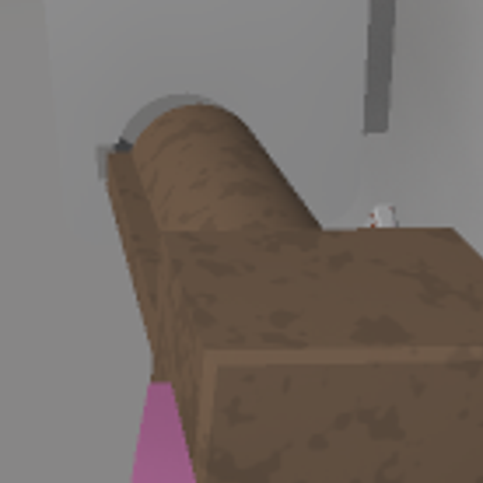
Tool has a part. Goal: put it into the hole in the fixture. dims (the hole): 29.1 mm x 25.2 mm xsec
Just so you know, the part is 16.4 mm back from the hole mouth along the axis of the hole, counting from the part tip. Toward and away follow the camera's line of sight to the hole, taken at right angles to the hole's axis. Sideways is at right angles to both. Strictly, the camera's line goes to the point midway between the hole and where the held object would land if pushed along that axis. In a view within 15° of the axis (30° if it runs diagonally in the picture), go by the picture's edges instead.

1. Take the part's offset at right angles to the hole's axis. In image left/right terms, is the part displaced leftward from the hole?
No
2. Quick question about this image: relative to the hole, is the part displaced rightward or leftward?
It's displaced rightward.
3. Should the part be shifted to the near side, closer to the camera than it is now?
No
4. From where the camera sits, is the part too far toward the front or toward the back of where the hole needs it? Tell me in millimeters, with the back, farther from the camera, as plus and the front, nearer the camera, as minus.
-3.0 mm
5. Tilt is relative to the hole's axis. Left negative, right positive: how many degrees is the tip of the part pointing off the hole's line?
-2°
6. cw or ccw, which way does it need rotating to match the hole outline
ccw
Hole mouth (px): (179, 154)
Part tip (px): (193, 168)
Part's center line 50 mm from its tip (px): (258, 295)
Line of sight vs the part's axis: 23°
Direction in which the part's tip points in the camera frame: [-0.03, -0.45, 0.89]
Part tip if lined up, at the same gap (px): (191, 185)
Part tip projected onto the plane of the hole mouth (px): (181, 138)
